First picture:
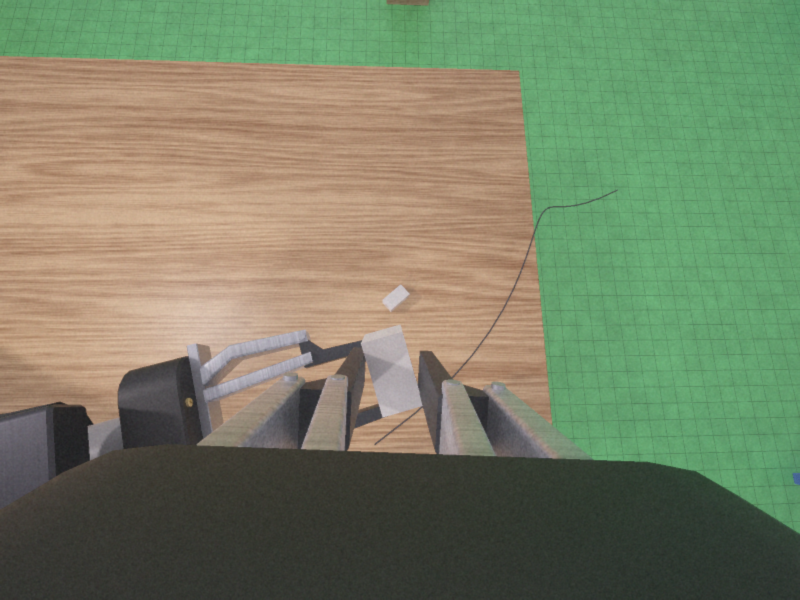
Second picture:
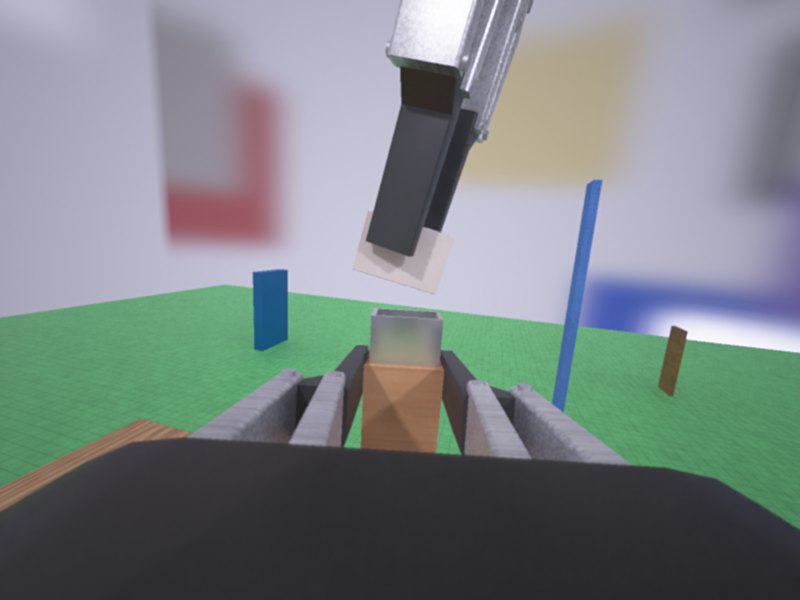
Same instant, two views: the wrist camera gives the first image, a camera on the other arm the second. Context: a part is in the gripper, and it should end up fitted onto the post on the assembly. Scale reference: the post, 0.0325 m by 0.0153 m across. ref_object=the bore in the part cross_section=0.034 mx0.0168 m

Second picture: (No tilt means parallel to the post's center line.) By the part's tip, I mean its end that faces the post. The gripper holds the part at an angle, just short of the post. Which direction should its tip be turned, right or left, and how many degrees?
Right, 13.7 degrees

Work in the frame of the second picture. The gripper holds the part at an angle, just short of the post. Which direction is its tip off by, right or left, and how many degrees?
Left, 13.7 degrees

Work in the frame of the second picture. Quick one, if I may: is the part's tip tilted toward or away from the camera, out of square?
Away

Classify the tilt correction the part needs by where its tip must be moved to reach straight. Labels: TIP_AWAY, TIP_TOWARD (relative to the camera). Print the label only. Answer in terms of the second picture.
TIP_TOWARD

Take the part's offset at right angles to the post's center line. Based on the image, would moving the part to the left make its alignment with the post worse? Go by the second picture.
Yes

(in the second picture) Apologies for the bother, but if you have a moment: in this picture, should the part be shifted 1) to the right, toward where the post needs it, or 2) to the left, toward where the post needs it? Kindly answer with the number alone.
1

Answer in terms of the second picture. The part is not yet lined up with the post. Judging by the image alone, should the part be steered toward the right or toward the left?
Toward the right
